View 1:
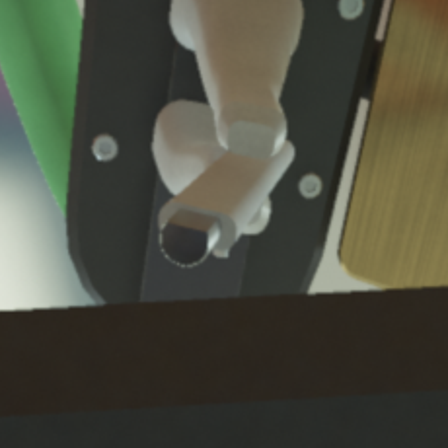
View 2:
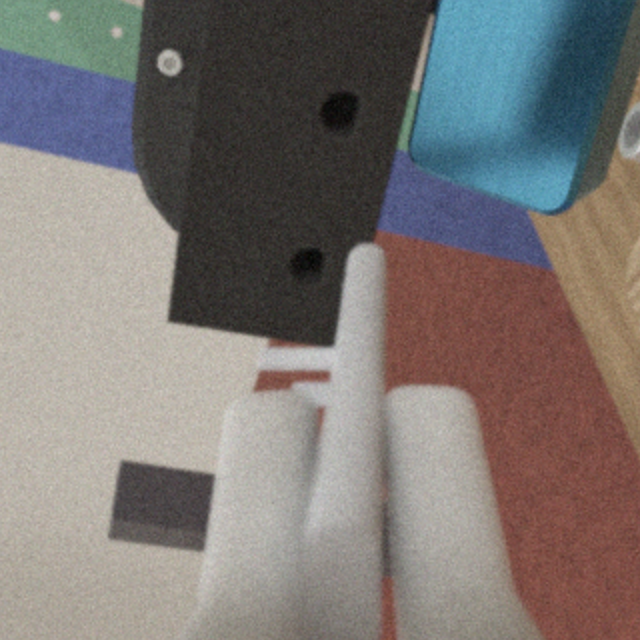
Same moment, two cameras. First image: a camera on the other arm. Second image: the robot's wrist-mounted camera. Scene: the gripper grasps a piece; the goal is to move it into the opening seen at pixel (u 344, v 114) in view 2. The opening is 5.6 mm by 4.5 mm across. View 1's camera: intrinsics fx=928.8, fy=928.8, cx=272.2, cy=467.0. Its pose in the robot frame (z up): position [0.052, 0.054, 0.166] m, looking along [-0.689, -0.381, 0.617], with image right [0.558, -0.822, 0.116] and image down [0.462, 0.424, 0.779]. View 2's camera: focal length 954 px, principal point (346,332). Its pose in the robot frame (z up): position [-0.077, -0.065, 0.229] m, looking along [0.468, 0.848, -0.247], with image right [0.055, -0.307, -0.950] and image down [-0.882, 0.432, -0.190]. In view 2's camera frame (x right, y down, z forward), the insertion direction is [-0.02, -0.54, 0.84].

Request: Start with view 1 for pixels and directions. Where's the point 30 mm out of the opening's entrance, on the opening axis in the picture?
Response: (269,249)
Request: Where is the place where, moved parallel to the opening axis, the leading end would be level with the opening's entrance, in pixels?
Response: (182,340)
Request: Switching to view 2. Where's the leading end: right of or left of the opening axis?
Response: right
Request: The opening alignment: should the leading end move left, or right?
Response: left
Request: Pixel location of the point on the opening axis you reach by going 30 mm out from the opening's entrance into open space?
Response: (349,222)
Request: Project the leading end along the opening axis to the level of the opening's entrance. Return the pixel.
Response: (362,183)
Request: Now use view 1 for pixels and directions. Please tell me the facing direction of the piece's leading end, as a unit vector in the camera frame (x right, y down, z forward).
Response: [-0.13, 0.45, -0.88]
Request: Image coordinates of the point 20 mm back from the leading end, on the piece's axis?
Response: (222,199)
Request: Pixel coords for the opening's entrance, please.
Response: (295,382)
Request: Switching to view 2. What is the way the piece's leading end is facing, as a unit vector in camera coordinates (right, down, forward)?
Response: [0.05, -0.34, 0.94]
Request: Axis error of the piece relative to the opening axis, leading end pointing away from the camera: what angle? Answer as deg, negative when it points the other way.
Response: +13
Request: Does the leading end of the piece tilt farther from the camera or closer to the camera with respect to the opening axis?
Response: farther
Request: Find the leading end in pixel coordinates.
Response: (369,265)
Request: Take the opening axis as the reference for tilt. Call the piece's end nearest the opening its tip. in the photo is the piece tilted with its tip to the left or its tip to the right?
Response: right
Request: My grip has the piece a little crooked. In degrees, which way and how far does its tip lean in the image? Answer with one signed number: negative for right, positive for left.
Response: -3°
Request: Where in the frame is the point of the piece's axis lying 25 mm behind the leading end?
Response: (362,349)
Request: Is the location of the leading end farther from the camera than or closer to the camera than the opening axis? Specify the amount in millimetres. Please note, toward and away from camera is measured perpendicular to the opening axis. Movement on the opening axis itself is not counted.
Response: 9 mm farther
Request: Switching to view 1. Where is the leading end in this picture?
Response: (184,240)
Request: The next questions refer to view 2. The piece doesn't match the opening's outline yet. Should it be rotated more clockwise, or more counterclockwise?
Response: It should be rotated more clockwise.
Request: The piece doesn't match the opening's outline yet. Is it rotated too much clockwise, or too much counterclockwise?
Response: It's rotated too much counterclockwise.
